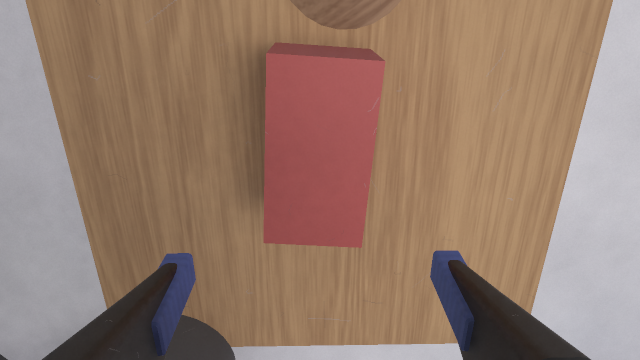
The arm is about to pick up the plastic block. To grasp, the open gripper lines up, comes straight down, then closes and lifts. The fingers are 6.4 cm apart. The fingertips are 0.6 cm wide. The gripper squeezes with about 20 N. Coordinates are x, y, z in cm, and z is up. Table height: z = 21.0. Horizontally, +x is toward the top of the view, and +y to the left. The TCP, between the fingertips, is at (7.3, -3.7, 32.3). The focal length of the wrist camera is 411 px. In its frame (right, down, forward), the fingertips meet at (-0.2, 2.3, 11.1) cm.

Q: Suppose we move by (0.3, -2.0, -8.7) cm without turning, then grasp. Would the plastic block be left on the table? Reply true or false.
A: true
